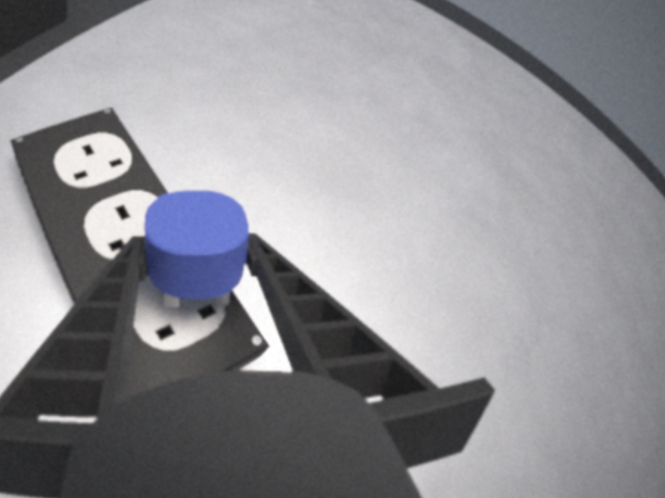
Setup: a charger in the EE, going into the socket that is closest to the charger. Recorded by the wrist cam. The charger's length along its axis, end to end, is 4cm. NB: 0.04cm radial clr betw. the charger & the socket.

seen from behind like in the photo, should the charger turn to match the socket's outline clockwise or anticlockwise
anticlockwise

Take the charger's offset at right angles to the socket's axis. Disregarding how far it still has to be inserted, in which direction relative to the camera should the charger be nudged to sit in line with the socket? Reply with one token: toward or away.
toward

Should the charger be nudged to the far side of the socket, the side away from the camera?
No

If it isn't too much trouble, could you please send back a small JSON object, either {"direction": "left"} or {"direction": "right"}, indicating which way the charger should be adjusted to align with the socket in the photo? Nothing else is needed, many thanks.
{"direction": "left"}

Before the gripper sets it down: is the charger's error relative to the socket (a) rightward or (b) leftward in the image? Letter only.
a

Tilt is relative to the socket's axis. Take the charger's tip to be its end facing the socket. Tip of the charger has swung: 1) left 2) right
2

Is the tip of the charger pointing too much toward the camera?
Yes

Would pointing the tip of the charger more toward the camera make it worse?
Yes

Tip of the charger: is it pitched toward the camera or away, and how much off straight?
Toward, 17°
